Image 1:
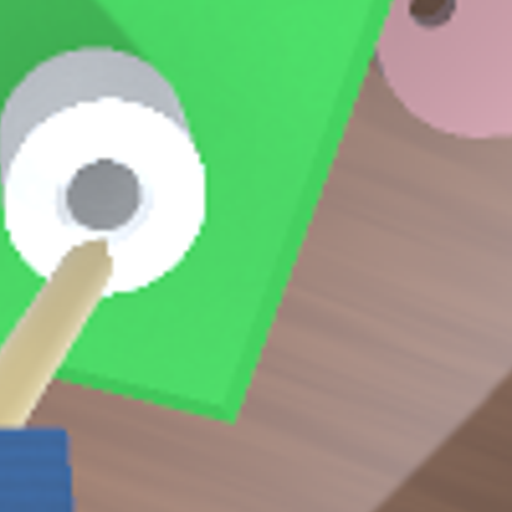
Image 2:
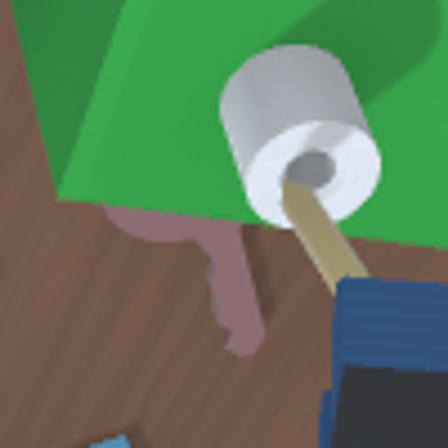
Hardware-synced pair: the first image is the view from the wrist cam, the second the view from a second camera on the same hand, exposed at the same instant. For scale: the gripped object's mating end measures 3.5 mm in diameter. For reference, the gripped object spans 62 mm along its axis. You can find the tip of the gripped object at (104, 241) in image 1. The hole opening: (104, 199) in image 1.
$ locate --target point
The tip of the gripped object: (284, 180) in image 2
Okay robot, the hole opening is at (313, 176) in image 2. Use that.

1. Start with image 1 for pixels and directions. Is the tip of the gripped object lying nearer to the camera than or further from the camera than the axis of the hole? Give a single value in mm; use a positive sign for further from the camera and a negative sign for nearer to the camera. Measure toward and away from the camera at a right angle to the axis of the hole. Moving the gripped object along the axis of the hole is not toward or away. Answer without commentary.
+2.9

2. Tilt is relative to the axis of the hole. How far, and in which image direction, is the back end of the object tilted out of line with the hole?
16° to the left

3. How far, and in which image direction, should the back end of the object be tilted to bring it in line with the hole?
16° to the right

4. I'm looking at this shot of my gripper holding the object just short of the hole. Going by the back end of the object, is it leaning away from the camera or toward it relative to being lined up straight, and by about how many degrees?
Toward the camera, 5°

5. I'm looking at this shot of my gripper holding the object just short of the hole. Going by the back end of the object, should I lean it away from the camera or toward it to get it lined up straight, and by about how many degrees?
Away from the camera, 5°
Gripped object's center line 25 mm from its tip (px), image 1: (15, 379)
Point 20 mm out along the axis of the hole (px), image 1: (130, 310)
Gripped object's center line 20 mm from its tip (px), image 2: (340, 266)
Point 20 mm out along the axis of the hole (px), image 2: (363, 314)
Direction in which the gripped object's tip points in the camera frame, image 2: [-0.26, -0.49, 0.83]
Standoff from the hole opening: 0.2 mm
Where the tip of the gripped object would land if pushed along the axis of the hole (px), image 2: (284, 179)
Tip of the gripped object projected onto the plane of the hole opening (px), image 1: (103, 240)

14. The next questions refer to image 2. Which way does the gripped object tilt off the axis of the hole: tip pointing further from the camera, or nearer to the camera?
Further
